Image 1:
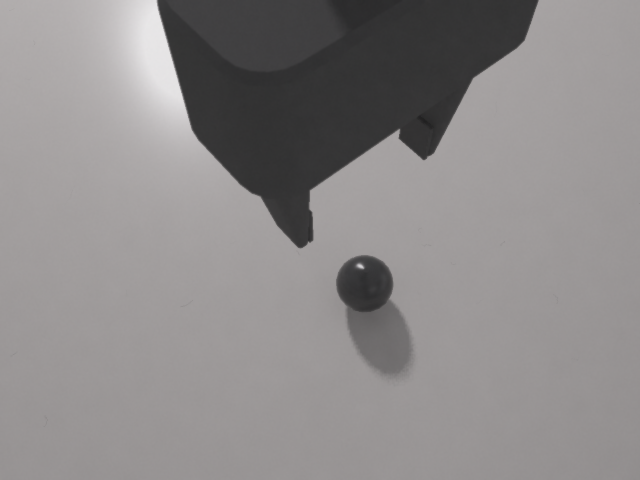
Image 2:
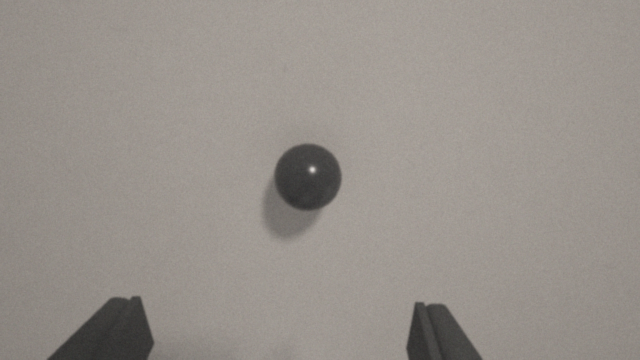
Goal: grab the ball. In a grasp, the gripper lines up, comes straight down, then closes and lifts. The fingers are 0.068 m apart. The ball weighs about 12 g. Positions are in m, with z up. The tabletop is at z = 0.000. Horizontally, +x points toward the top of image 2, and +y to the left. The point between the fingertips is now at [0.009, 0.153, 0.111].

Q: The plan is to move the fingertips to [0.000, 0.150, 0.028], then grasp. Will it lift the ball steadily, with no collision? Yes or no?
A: No

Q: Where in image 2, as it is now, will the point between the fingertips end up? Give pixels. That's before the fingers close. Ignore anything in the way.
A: [305, 190]

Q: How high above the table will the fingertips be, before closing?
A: 0.028 m
